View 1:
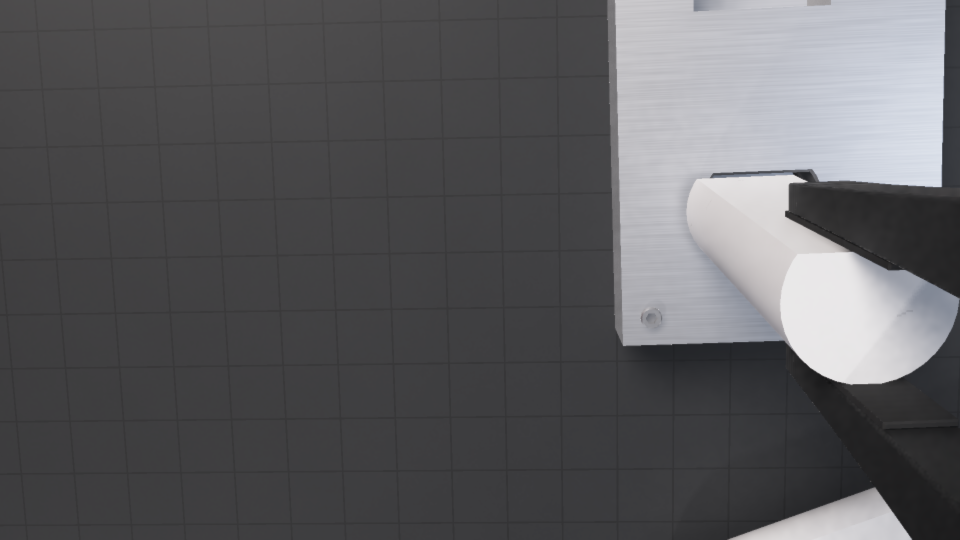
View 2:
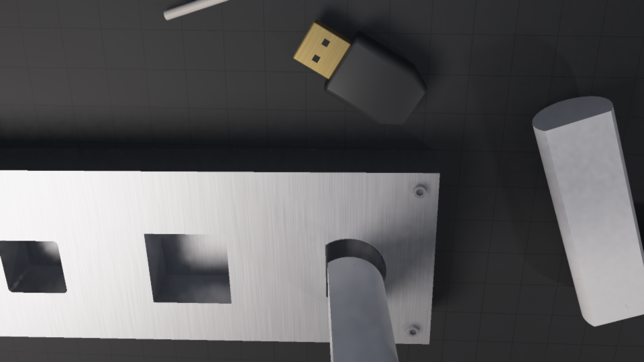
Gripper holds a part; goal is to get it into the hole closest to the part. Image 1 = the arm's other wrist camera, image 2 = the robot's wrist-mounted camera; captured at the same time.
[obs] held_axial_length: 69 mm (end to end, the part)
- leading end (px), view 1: (744, 209)
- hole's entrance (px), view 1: (762, 207)
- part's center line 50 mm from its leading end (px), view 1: (823, 267)
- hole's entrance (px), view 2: (348, 271)
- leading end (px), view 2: (348, 287)
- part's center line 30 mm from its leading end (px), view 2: (354, 349)
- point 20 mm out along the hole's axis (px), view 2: (347, 310)
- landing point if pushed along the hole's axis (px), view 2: (348, 282)
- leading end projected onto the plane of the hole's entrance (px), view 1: (741, 208)
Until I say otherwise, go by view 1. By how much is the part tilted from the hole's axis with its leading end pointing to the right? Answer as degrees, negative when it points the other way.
-1
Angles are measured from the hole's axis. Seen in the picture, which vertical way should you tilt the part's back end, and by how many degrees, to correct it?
Up, 4°
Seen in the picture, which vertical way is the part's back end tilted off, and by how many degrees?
Down, 4°
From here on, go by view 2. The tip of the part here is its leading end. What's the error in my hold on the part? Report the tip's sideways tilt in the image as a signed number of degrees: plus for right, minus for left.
-4°
